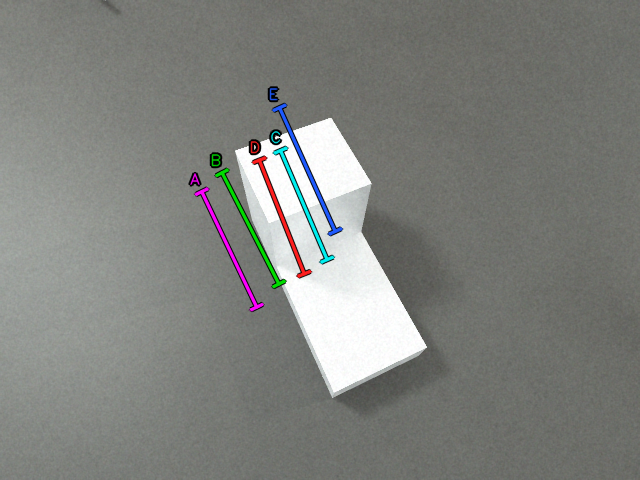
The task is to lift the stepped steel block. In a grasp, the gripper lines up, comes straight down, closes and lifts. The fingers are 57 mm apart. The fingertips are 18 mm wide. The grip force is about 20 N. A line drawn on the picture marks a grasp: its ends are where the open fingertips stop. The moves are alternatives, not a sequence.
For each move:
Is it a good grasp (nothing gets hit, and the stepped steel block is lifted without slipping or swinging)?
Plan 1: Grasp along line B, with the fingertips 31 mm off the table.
Yes
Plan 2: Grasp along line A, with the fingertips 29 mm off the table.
No
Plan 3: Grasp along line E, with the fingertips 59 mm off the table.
No
